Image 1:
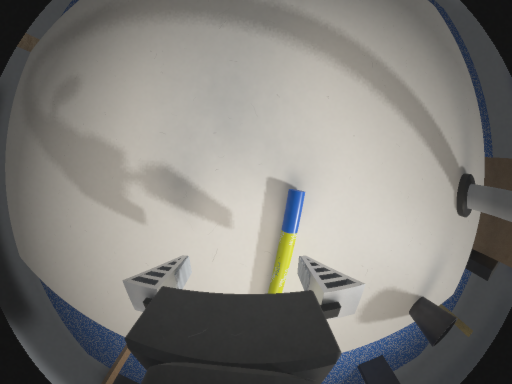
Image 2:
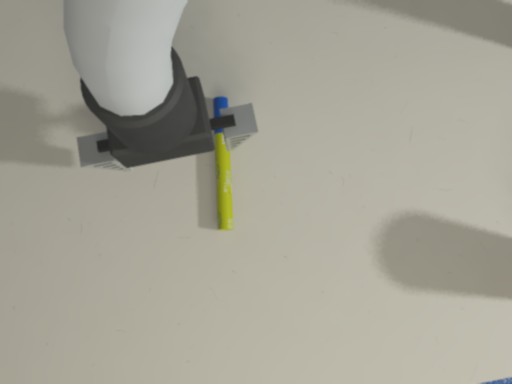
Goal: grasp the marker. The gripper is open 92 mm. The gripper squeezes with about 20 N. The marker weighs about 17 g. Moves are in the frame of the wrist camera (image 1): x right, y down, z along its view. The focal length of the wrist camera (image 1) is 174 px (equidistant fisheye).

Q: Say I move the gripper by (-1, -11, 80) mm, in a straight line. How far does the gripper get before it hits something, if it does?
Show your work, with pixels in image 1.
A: Path of the gripper's tip: (243, 266) to (246, 232)
Height above the table: 41 mm to -40 mm
After 27 mm, a finger hits the marker at (292, 243).
Answer: About 27 mm

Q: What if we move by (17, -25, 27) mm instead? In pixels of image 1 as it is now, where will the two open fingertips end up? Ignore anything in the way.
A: (214, 230) and (309, 229)

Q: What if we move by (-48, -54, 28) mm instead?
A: (156, 199) and (243, 199)

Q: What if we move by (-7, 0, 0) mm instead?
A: (183, 263) and (289, 265)

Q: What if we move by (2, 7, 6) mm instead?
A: (195, 268) and (297, 268)

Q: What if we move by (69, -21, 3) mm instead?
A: (270, 243) and (365, 235)

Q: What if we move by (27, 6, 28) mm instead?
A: (225, 260) and (316, 257)

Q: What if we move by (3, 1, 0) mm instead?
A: (194, 265) and (301, 265)
